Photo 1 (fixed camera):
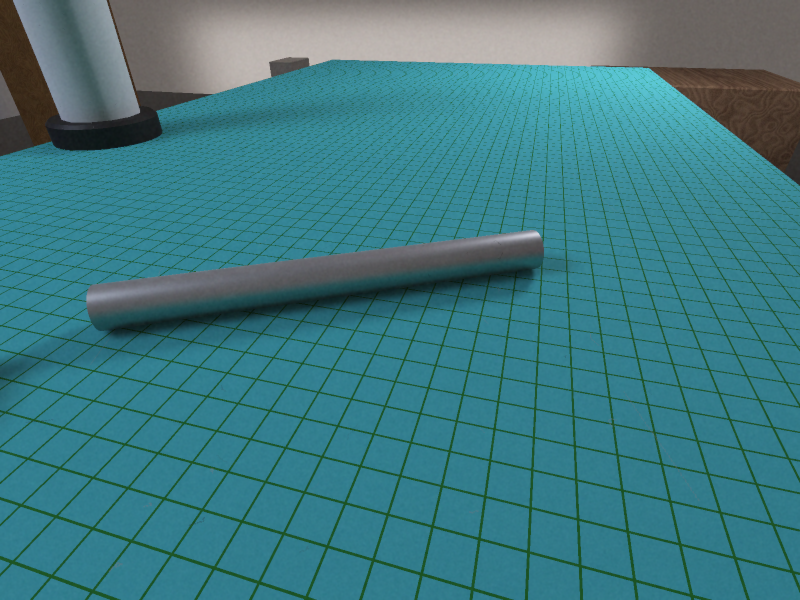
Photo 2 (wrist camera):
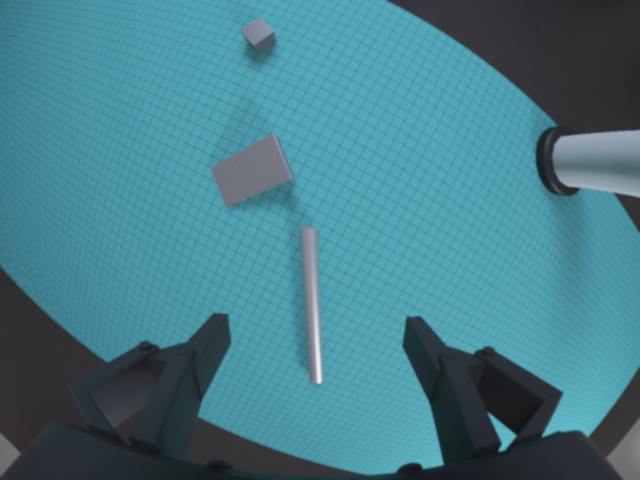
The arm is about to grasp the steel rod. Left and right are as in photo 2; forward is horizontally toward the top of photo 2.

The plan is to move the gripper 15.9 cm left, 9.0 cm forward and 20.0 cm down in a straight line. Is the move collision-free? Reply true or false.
false
